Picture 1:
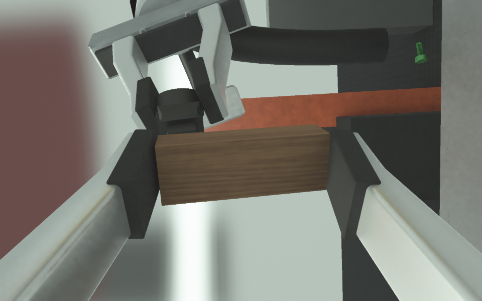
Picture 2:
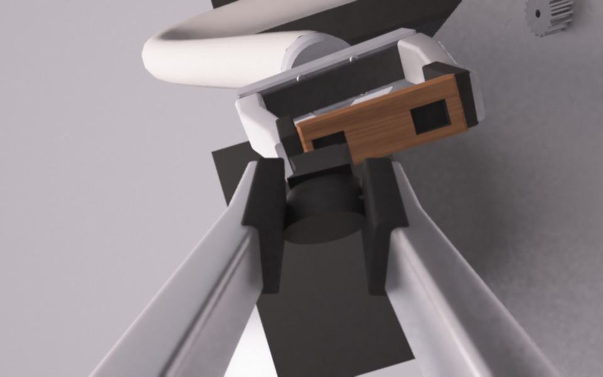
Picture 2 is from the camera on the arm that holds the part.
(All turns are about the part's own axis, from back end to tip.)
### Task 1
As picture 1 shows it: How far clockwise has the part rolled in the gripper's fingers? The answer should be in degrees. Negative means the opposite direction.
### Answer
16
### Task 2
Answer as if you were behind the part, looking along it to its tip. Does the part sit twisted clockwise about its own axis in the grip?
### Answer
No
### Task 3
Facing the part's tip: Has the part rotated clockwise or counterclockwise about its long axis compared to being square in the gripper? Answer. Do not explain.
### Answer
Clockwise
